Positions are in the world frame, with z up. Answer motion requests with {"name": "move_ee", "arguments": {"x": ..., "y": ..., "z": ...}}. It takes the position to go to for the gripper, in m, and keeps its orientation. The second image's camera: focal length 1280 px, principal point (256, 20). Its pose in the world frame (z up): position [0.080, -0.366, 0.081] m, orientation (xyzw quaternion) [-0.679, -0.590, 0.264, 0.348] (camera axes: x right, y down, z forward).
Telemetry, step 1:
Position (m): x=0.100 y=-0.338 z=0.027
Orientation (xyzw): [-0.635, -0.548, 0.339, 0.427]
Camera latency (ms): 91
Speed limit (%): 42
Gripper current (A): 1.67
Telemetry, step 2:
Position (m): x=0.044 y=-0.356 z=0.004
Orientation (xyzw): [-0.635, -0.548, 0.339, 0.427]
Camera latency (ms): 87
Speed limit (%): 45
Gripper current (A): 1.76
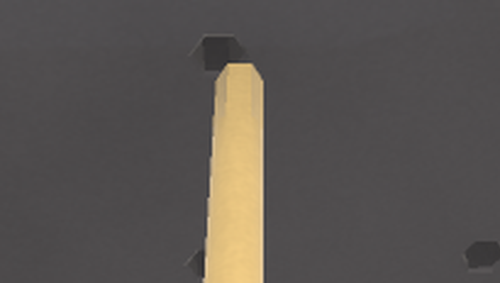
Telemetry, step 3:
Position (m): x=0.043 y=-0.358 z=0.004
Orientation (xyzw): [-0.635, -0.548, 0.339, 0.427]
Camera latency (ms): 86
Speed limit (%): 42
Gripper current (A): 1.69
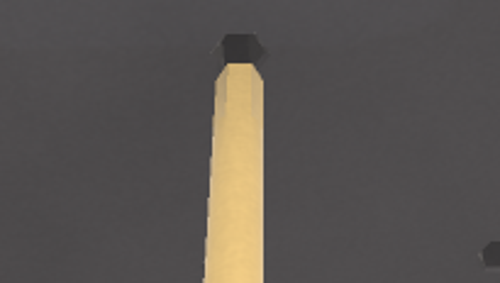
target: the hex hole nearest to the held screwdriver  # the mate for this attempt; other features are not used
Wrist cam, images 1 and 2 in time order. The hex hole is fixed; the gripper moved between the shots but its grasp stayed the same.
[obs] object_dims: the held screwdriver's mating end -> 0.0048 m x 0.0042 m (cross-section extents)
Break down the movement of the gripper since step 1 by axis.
x=-0.057 y=-0.020 z=-0.023

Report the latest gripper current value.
1.69 A

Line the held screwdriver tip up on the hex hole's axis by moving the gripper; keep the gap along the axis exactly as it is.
{"name": "move_ee", "arguments": {"x": 0.043, "y": -0.358, "z": 0.005}}
